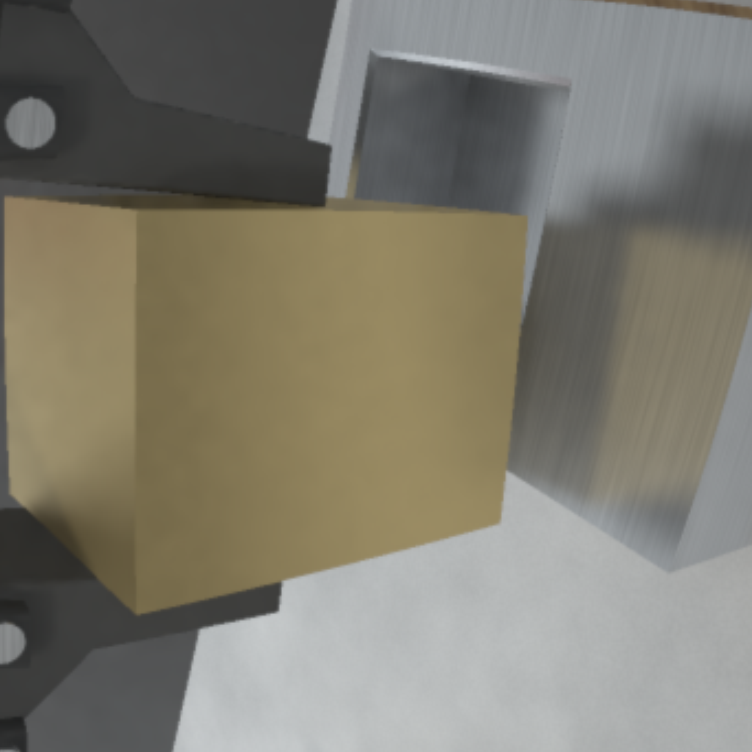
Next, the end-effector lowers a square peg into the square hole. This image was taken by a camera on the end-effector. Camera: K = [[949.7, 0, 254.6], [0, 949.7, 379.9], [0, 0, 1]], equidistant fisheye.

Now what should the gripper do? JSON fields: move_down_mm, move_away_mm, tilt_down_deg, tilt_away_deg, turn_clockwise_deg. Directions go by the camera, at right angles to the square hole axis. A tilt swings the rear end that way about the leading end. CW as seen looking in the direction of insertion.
{"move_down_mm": -19.6, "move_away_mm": 8.1, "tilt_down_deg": -3, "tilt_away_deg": 2, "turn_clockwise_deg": 9}

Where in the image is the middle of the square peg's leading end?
(411, 346)

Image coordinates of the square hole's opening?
(433, 208)

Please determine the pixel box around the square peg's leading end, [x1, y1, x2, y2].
[321, 197, 528, 523]

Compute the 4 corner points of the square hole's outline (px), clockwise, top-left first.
(372, 54), (565, 85), (500, 395), (330, 304)

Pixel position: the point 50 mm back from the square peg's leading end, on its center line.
(60, 380)

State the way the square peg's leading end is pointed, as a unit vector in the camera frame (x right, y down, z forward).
[0.84, -0.09, 0.53]

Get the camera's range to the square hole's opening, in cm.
14.2 cm

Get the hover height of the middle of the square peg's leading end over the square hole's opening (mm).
10.2 mm

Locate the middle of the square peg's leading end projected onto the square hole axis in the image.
(378, 204)

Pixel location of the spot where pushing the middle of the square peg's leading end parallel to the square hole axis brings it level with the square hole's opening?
(466, 345)
